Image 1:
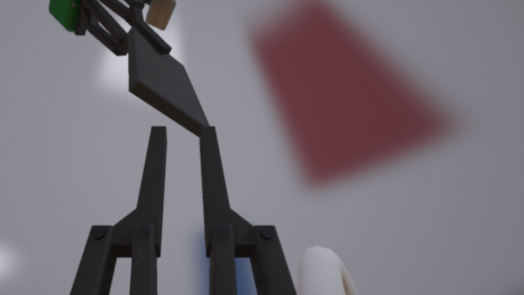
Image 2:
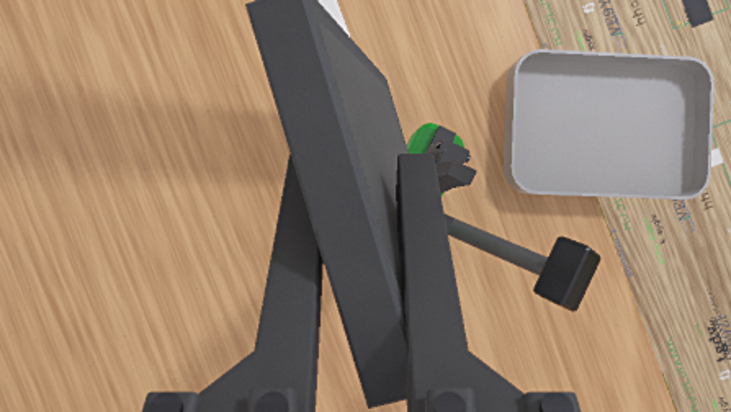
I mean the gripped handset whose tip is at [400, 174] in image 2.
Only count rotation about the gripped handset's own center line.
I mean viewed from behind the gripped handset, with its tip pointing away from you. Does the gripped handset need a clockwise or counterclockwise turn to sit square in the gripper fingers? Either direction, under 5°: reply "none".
clockwise

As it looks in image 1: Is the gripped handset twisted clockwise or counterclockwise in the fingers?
clockwise

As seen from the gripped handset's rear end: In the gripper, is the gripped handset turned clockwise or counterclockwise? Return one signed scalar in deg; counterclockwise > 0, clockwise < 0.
17
